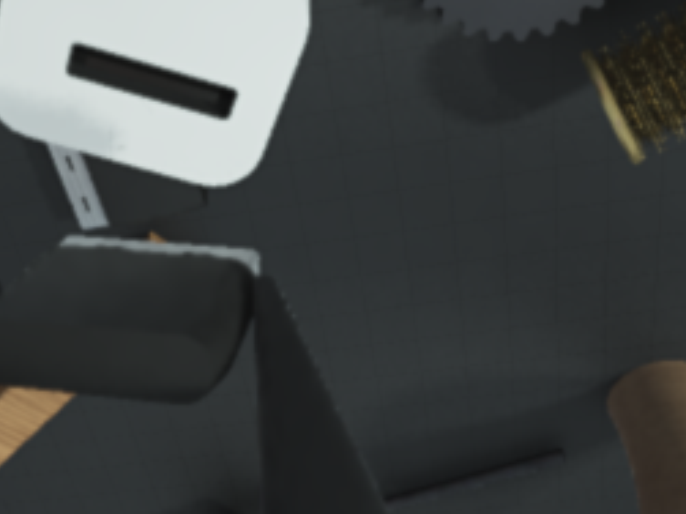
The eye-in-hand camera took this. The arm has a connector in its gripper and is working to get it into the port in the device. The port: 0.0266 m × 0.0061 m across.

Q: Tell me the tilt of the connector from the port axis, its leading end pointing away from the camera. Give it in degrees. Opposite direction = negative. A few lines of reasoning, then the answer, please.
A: Leading end at [160, 263]
30 mm back along its center line: [94, 357]
If it were straight, that would be at [137, 427]
The difference has a component of 51.8 px nearer to the camera
At about 6.41 px/mm, that's 51.8 / 6.41 = 8.1 mm
Its rear end leans asin(8.1 / 30) = 16° that way, so its leading end points further from the camera
=> 16
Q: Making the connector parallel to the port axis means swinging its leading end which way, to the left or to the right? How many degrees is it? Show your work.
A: Leading end at [160, 263]
30 mm back along its center line: [94, 357]
If it were straight, that would be at [137, 427]
The difference has a component of 53.6 px to the left
At about 9.12 px/mm, that's 53.6 / 9.12 = 5.9 mm
Its rear end leans asin(5.9 / 30) = 11° that way, so its leading end points to the right
=> left, 11°
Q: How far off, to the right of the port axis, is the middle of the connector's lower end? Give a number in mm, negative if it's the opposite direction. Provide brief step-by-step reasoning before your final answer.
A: Leading end at [160, 263], port at [152, 82]
Gap along the axis ≈ 36.9 mm
Pushed straight in, it lands at [181, 119]
Its miss has a component of 34.8 px to the right
Scale that way ≈ 6.43 px/mm
Offset = 34.8 / 6.43 = 5.4 mm
=> 5.4
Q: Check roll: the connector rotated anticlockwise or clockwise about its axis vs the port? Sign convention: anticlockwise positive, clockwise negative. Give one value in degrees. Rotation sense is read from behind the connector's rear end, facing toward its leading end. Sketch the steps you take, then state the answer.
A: Across its leading end, its midline runs from [65, 255] to [258, 271]
Matched to the port, that would run from [69, 227] to [253, 299]
So it's rolled about 18° anticlockwise
=> 18
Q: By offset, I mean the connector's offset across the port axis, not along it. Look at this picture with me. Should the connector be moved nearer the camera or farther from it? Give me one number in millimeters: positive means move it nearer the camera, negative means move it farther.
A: +5.6 mm
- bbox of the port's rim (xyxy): [63, 40, 240, 122]
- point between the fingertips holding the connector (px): [127, 293]
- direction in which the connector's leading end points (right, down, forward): [0.19, -0.39, 0.90]
